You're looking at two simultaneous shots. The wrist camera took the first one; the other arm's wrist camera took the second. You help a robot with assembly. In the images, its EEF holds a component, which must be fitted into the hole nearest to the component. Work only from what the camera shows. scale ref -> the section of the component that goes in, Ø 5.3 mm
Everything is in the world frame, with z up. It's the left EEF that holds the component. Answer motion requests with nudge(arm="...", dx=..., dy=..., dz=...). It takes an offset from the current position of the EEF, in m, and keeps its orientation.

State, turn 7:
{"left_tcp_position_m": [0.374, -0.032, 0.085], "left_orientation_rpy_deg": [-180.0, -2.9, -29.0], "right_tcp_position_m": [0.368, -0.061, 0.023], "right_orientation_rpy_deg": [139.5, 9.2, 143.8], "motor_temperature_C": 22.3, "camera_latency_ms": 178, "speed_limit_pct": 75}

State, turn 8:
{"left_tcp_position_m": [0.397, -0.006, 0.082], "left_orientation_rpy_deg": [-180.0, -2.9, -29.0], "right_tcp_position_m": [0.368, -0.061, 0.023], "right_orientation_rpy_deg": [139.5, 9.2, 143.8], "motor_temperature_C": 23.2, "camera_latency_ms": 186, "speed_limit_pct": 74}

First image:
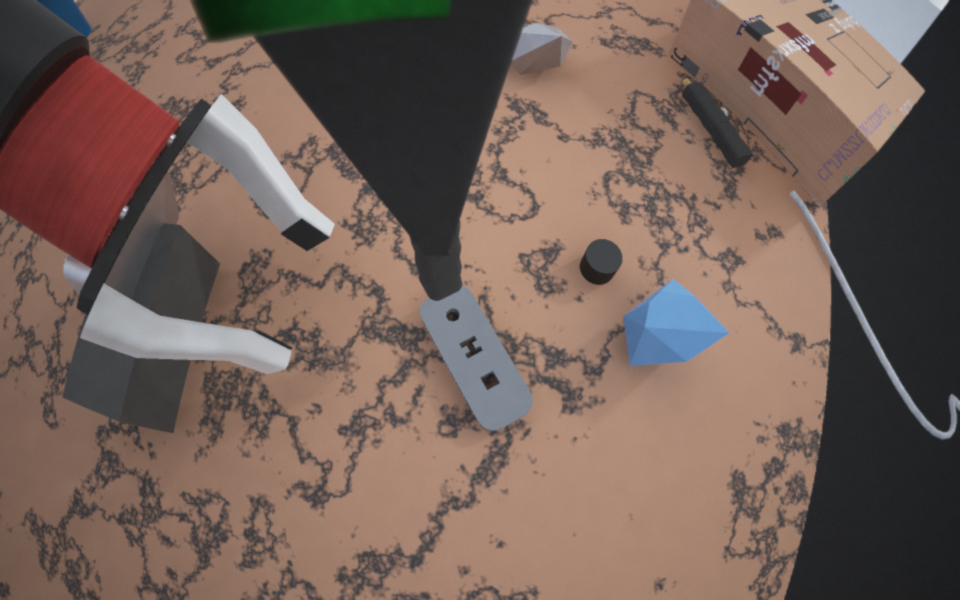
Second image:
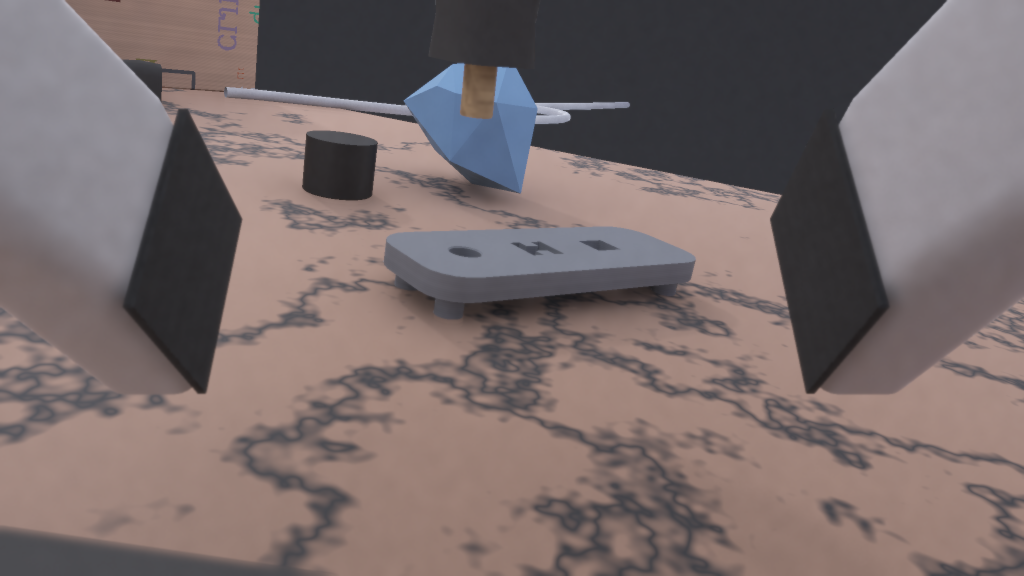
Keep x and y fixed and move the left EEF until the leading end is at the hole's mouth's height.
nudge(arm="left", dx=0.000, dy=0.000, dz=-0.024)
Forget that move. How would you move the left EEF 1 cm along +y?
nudge(arm="left", dx=0.000, dy=0.010, dz=0.000)
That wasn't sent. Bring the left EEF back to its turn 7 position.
nudge(arm="left", dx=-0.023, dy=-0.026, dz=0.003)
